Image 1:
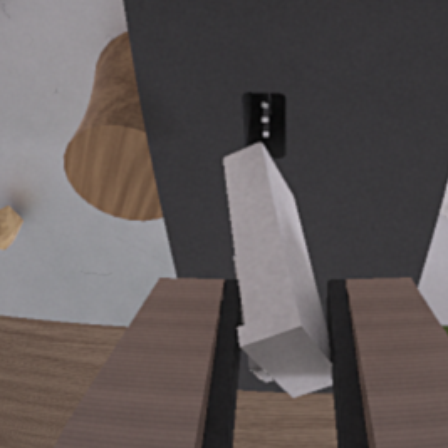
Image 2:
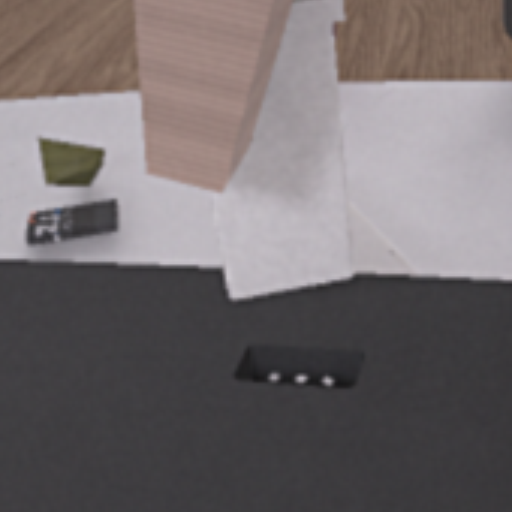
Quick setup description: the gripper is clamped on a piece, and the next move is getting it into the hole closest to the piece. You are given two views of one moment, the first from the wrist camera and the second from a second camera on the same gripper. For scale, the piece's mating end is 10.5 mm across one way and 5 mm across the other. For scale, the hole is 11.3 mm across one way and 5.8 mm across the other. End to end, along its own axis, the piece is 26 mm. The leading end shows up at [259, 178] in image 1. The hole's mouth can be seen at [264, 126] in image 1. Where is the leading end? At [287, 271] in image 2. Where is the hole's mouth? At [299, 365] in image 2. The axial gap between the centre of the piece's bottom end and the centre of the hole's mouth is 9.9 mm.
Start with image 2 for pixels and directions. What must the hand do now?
Tilt the piece's back end 12 degrees further from the camera, pivoting on its leading end. Twist it 22 degrees clockwise, as seen from its back end. Then guide it straight in.
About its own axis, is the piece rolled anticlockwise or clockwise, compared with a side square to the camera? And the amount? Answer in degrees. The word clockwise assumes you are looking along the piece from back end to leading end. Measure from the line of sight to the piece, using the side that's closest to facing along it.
Anticlockwise, 5 degrees
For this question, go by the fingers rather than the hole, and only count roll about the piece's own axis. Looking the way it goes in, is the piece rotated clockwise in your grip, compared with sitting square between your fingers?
No
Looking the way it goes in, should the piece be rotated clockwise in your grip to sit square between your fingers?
Yes
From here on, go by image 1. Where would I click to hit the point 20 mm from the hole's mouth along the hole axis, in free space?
[251, 241]
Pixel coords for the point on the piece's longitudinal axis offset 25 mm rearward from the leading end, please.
[294, 355]
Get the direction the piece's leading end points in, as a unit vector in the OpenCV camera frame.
[-0.16, -0.58, 0.80]
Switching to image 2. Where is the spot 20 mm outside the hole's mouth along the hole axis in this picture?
[277, 161]
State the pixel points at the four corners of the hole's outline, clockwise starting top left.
[248, 343], [366, 351], [355, 389], [231, 380]
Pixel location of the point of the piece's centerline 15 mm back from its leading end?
[267, 123]
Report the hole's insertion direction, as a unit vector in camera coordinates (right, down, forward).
[0.12, 0.83, 0.54]
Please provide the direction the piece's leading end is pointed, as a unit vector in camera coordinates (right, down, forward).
[0.13, 0.70, 0.70]
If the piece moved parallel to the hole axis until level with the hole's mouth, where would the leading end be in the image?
[297, 366]
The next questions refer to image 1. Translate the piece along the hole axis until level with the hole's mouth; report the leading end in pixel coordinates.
[265, 127]
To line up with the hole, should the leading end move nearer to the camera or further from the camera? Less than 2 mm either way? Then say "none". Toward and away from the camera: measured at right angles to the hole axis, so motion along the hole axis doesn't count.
none
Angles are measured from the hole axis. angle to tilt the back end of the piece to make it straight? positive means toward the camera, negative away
-4°
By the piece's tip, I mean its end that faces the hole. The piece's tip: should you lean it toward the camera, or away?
toward
